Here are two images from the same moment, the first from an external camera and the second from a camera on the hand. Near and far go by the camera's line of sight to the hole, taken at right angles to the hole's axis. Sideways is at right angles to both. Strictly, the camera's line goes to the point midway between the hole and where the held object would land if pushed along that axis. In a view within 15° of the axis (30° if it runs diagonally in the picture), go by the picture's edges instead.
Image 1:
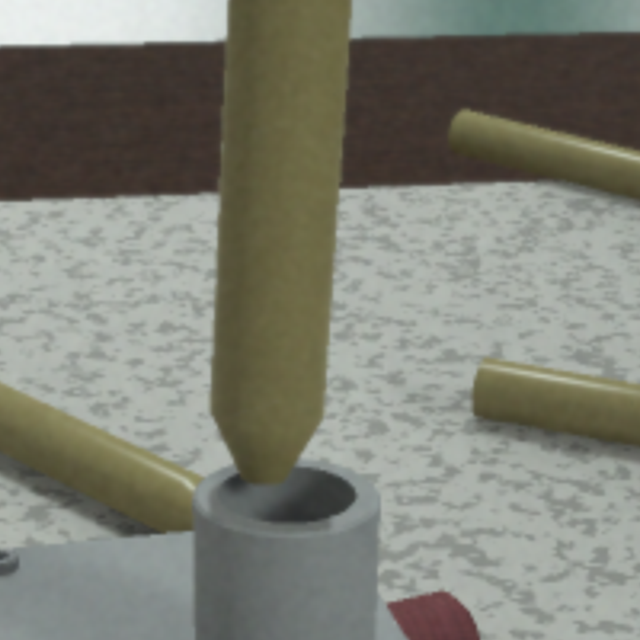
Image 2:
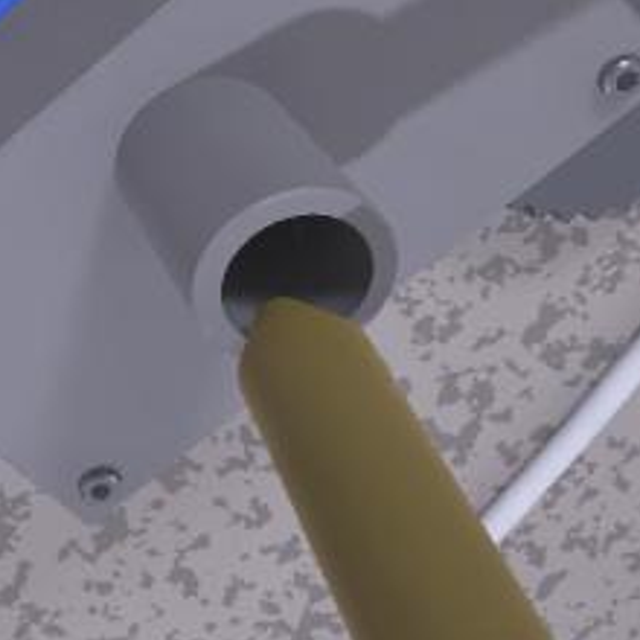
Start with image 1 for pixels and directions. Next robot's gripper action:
Swing the held piece's tail end 3° left and 5° toward the camera, pivoting on its tip. Shift the held piece 2.5 mm right and 3.0 mm toward the camera. Then slide it straight in.
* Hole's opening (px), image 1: [286, 493]
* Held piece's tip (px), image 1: [263, 478]
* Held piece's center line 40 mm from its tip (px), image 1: [285, 84]
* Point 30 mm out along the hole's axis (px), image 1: [290, 208]
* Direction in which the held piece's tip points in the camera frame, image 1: [-0.08, 0.90, 0.42]
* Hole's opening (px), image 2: [297, 281]
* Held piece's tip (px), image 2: [279, 318]
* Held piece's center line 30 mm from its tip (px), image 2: [415, 576]
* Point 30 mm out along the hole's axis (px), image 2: [483, 528]
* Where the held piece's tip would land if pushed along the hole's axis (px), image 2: [277, 315]
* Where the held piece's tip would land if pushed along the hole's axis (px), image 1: [263, 481]
